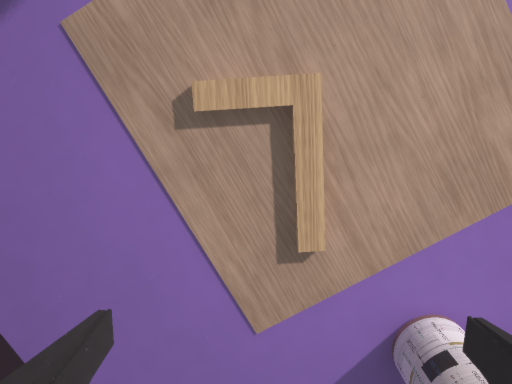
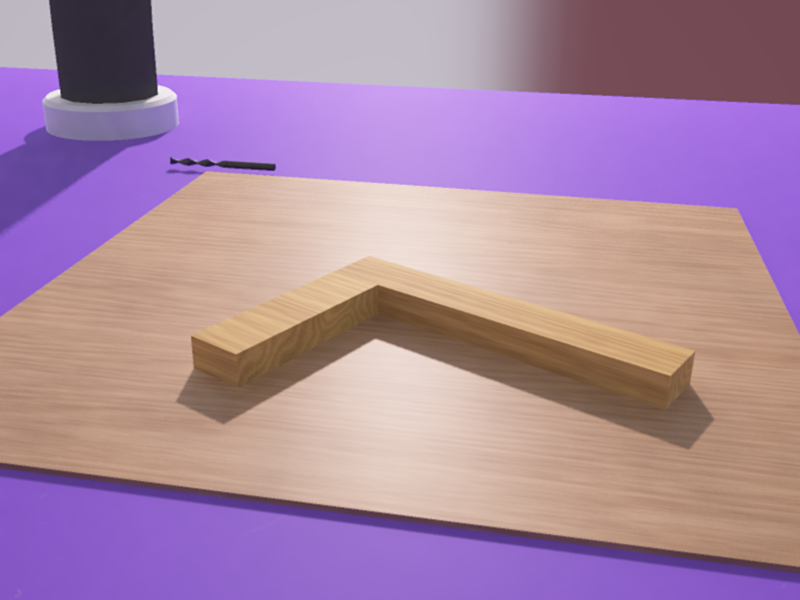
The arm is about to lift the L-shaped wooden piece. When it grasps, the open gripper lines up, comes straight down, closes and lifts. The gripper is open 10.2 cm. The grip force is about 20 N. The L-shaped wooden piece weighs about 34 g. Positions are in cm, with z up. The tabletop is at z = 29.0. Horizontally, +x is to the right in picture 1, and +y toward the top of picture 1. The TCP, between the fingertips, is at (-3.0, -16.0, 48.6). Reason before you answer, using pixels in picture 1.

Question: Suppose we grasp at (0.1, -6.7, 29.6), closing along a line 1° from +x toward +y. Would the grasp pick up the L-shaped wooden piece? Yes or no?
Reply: Open fingertips: (243, 73) and (379, 70)
Their height above the table: 0.6 cm
Way in: a finger hits the L-shaped wooden piece at (241, 80).
Answer: No
